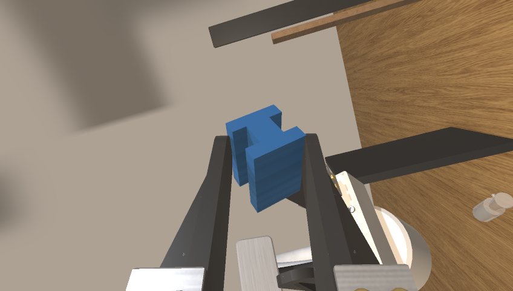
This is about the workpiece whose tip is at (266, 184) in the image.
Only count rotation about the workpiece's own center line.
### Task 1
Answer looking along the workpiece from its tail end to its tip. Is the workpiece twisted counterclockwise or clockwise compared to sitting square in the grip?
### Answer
counterclockwise
